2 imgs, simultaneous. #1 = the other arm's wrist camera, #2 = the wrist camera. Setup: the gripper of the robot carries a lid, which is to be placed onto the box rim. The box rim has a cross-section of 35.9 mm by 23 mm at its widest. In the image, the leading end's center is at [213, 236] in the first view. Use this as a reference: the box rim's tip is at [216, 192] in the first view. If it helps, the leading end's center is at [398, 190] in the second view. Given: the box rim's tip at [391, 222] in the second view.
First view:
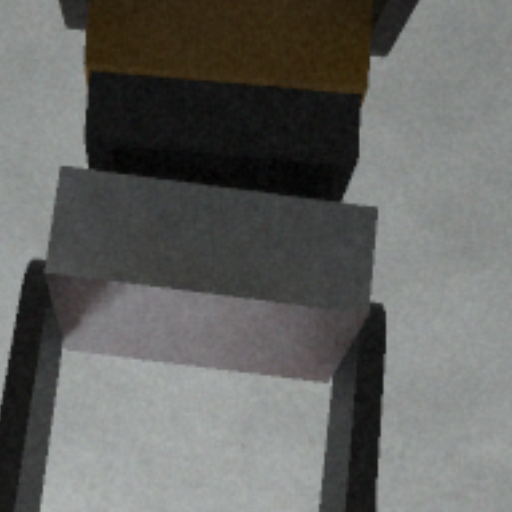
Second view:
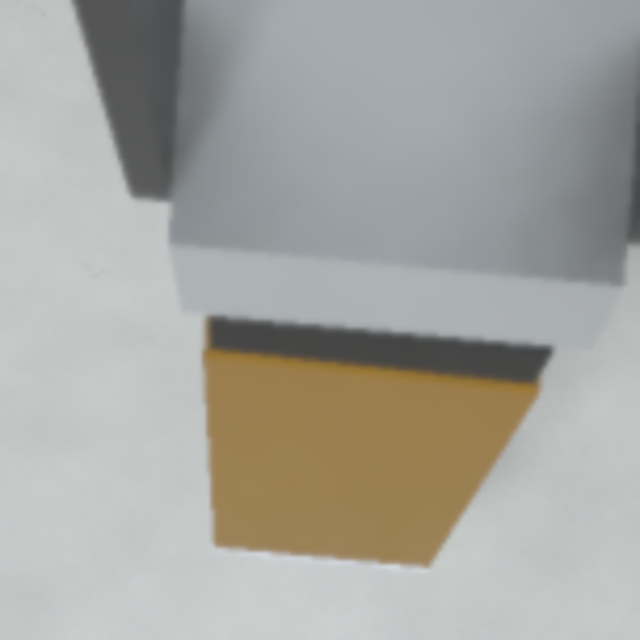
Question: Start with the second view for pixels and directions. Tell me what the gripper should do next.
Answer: Swing the lid's rear end 3° right, pivoting on its leading end. Then push it straight on.

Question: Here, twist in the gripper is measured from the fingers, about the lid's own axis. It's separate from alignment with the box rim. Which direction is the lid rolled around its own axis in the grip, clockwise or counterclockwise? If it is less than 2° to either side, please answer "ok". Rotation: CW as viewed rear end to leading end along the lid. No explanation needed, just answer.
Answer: ok

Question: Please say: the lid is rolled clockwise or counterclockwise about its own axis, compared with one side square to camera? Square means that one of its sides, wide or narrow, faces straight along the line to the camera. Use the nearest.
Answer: Counterclockwise
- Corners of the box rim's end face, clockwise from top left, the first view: [84, 137], [358, 160], [326, 237], [95, 218]
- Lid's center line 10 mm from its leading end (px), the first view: [205, 302]
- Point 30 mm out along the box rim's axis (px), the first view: [203, 396]
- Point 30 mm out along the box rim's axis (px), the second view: [430, 59]
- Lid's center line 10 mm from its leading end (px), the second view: [405, 135]
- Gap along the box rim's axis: 6.7 mm
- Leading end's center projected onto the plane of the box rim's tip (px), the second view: [391, 221]
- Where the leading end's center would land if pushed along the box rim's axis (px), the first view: [216, 191]
